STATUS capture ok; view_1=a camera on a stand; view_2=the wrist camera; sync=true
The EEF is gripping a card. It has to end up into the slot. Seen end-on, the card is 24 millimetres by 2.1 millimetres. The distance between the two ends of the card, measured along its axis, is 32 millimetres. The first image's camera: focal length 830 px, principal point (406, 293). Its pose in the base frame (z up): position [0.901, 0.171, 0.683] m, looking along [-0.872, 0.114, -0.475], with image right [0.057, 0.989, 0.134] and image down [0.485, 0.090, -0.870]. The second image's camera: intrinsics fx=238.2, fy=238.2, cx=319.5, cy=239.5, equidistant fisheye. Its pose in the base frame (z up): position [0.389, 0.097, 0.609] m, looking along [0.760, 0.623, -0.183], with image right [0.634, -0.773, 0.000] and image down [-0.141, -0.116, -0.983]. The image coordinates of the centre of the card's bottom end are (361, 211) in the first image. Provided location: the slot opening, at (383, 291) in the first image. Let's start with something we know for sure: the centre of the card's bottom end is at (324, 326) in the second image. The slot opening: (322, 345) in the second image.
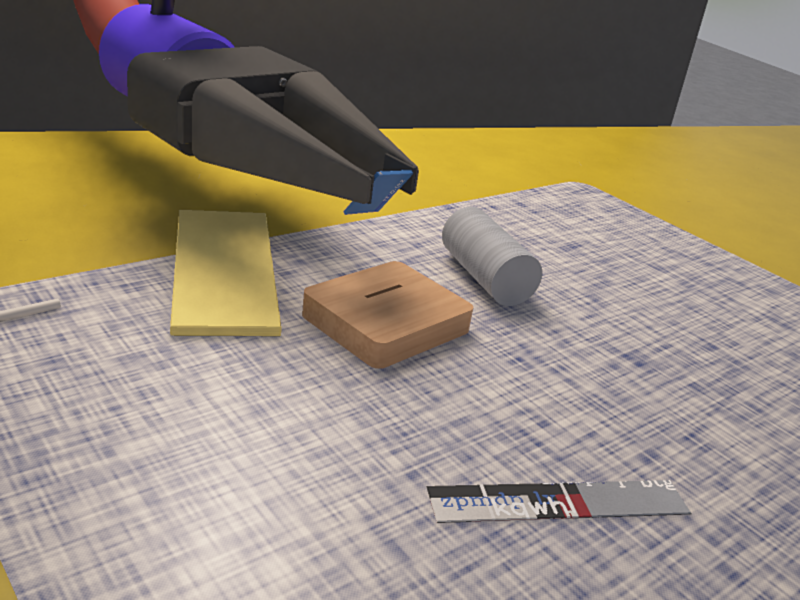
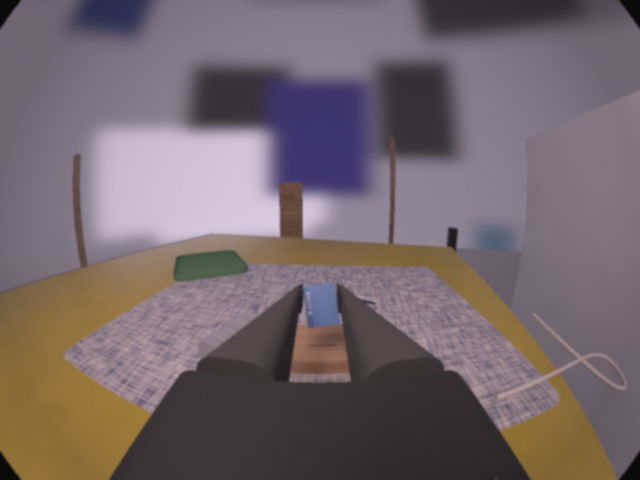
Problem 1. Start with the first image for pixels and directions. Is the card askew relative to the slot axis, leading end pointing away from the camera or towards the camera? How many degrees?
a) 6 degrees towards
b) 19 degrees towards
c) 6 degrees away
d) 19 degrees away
d
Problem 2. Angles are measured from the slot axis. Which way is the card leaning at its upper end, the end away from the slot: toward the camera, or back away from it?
Toward the camera
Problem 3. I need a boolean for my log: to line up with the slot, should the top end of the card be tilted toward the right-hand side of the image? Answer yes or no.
no
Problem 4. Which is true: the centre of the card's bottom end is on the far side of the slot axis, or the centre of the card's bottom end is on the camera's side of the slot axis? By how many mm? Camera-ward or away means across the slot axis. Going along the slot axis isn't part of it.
far side, 16 mm
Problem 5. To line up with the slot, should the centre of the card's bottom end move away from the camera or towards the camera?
towards
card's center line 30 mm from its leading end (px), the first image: (393, 175)
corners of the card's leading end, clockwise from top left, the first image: (342, 211), (376, 208), (378, 211), (344, 215)
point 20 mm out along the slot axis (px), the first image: (388, 256)
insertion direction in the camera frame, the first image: [-0.13, 0.87, 0.48]
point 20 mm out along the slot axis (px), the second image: (322, 326)
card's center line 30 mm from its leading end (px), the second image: (318, 287)
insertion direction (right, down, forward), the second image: [0.00, 0.98, 0.18]
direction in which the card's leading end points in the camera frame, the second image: [0.13, 0.92, -0.36]
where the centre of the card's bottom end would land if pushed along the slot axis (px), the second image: (323, 361)
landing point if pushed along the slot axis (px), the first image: (353, 272)
